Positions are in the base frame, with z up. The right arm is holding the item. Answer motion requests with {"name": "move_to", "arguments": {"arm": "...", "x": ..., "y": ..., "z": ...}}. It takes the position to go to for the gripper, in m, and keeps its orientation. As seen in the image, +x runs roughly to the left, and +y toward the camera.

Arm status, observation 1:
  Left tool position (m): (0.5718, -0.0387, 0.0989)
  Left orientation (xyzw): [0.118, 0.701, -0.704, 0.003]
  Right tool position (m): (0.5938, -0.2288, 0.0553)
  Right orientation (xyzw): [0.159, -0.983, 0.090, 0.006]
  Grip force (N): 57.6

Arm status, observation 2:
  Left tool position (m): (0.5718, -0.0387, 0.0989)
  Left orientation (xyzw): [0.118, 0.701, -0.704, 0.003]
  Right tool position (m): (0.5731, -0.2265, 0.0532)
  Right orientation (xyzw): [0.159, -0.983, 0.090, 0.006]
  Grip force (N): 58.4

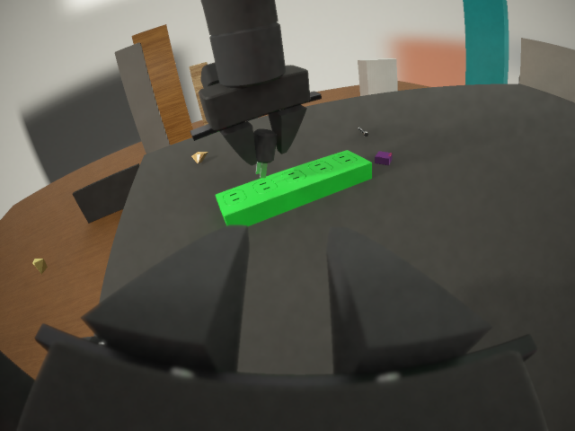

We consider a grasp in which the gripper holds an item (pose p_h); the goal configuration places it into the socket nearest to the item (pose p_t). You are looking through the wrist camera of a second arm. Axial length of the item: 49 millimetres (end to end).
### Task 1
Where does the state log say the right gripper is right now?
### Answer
(0.5731, -0.2265, 0.0532)

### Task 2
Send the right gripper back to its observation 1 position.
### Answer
{"name": "move_to", "arguments": {"arm": "right", "x": 0.5938, "y": -0.2288, "z": 0.0553}}

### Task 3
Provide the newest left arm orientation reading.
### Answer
[0.118, 0.701, -0.704, 0.003]
